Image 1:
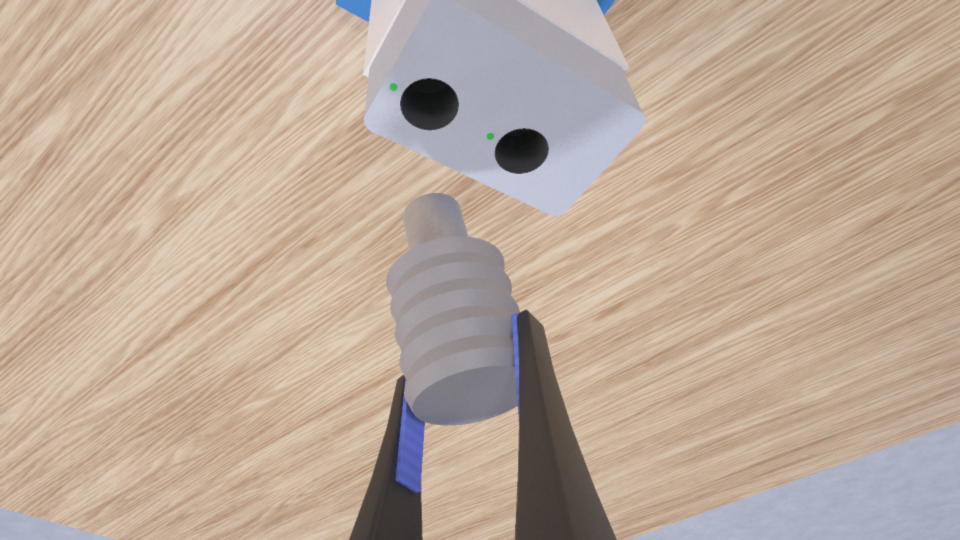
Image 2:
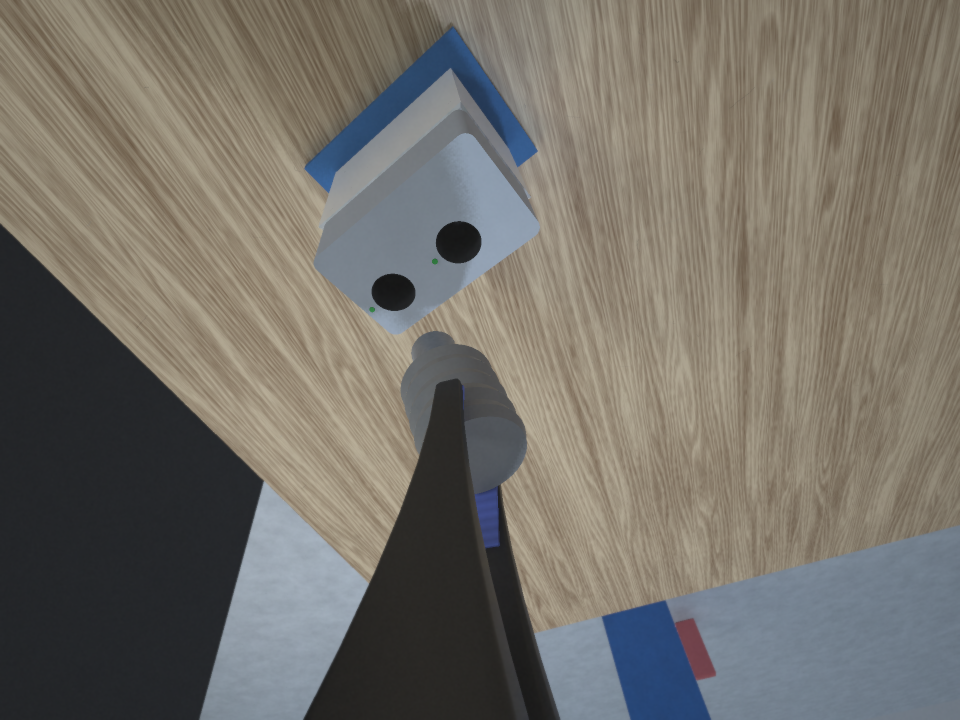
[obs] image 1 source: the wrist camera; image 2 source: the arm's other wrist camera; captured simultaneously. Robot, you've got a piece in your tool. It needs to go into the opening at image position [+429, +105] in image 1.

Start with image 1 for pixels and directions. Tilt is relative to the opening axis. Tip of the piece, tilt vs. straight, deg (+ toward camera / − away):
8°

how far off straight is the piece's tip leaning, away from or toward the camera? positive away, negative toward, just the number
-8°

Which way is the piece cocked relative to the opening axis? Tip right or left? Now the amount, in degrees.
9° left

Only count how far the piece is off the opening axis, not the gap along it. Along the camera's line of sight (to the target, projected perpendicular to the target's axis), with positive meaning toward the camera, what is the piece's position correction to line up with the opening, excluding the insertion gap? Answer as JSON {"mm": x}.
{"mm": 14}

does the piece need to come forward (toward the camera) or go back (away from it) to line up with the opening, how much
forward, 14 mm
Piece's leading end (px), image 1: [431, 212]
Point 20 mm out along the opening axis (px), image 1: [430, 149]
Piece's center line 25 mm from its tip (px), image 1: [450, 295]
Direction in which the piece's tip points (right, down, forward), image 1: [-0.22, -0.79, 0.58]
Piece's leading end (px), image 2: [433, 349]
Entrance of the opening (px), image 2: [393, 292]
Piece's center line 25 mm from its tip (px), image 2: [452, 396]
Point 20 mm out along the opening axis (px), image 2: [392, 325]
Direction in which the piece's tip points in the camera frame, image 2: [-0.29, -0.53, 0.79]
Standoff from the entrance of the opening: 2.7 cm
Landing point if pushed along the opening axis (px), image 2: [430, 303]
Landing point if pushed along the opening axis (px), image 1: [429, 149]

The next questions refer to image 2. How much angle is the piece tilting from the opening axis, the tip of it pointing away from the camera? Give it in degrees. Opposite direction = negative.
6
